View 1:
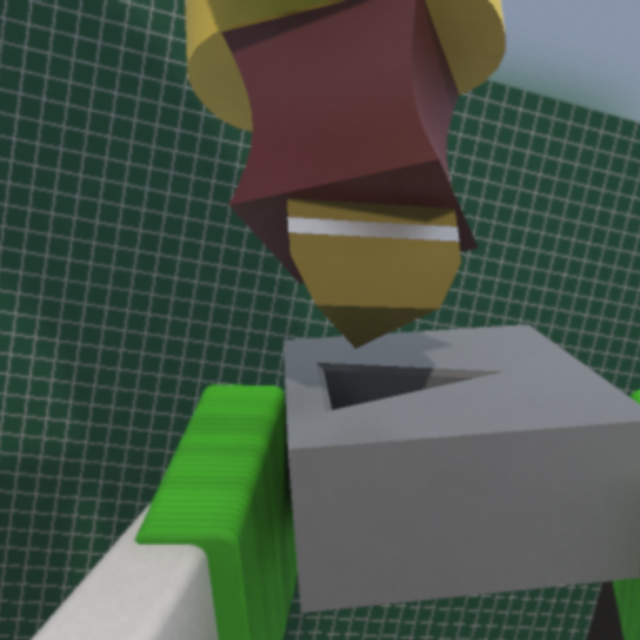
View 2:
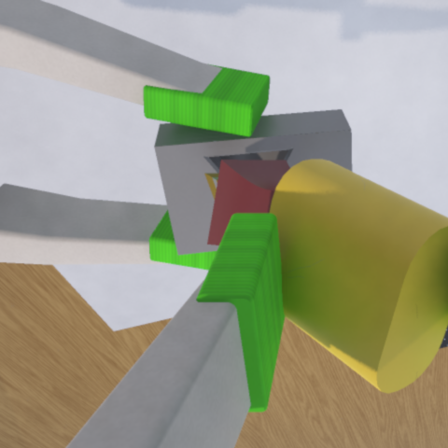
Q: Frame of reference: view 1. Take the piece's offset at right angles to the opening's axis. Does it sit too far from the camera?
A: No.

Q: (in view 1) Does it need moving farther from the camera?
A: Yes.

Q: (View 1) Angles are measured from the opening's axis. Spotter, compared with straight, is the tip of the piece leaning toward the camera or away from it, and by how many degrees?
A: Toward the camera, 33°

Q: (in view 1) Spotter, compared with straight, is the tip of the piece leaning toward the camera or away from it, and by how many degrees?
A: Toward the camera, 33°

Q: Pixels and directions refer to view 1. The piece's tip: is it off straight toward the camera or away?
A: Toward, by 33°.

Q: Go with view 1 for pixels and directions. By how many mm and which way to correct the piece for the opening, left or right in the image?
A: 1.0 mm right

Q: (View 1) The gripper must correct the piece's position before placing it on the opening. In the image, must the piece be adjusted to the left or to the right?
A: To the right

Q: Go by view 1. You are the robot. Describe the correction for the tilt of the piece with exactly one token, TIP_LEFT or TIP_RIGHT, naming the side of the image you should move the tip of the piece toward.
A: TIP_LEFT

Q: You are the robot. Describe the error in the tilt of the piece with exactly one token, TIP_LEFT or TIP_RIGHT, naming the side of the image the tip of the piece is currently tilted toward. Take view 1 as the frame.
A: TIP_RIGHT
